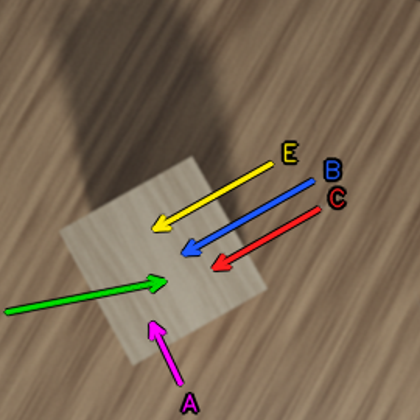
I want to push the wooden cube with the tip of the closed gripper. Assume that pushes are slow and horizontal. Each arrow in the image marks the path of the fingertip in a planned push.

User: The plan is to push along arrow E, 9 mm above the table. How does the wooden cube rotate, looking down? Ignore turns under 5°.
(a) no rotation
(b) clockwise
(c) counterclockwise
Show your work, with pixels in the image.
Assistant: The push goes from [271, 163] to [155, 228].
In the image, it goes mostly left.
The center of mass is at [168, 261].
The push's line passes above the center of mass.
Pushing left, above the center of mass, turns it counterclockwise.
Answer: c
